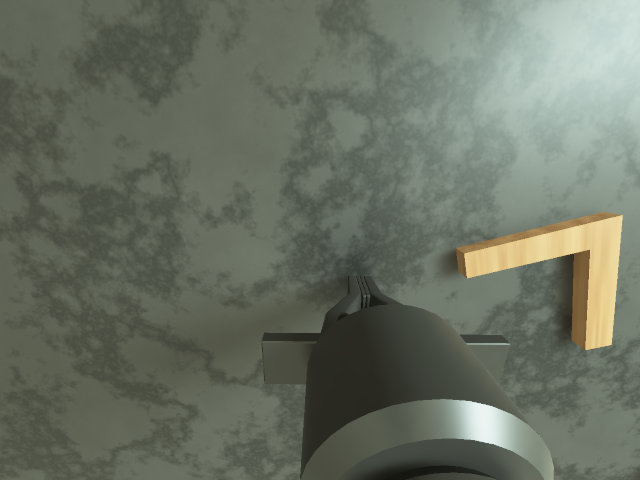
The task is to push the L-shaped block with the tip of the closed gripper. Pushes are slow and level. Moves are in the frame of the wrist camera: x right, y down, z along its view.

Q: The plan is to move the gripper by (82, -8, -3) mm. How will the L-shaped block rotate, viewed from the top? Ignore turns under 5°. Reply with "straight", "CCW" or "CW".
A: straight

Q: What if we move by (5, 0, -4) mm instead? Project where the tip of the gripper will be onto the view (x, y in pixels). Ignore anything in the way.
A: (367, 286)

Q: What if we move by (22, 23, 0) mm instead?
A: (392, 321)
